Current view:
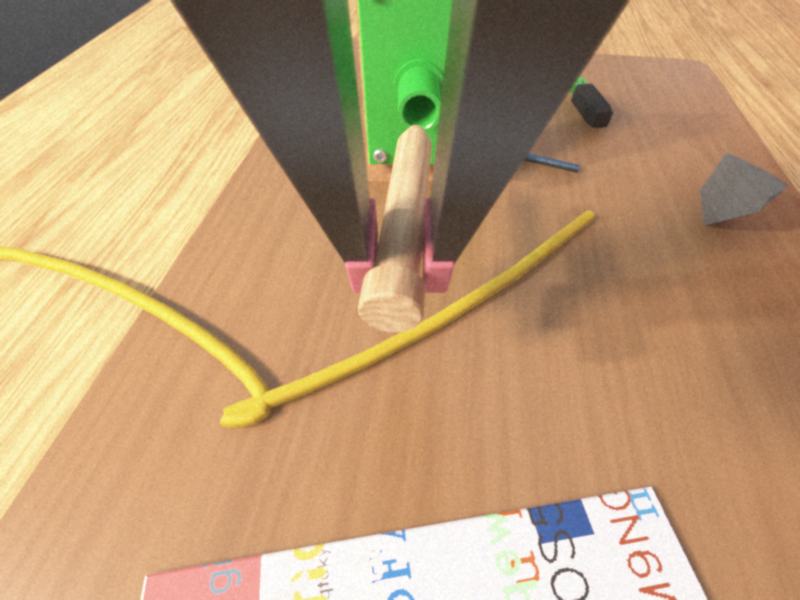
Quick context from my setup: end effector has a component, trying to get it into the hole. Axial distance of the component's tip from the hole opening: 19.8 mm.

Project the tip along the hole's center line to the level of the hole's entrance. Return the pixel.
(415, 104)

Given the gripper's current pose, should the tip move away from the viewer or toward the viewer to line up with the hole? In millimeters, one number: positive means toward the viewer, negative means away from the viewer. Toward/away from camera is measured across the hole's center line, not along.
-3.1

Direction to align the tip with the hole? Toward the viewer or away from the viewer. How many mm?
3.1 mm away

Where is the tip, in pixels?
(416, 134)

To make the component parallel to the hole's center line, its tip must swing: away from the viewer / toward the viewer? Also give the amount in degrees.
1 deg toward

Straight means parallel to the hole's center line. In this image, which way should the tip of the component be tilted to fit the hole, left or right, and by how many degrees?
Left, 6 degrees

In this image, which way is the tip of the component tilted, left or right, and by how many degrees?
Right, 6 degrees

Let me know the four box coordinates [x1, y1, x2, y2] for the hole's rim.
[403, 96, 436, 128]

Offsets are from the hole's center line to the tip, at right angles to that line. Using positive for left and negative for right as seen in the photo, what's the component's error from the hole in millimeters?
+1.6 mm

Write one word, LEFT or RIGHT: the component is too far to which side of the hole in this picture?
LEFT

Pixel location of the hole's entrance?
(420, 112)

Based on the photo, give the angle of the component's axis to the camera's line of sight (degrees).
30

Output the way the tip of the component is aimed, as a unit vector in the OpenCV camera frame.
[0.10, -0.79, 0.61]
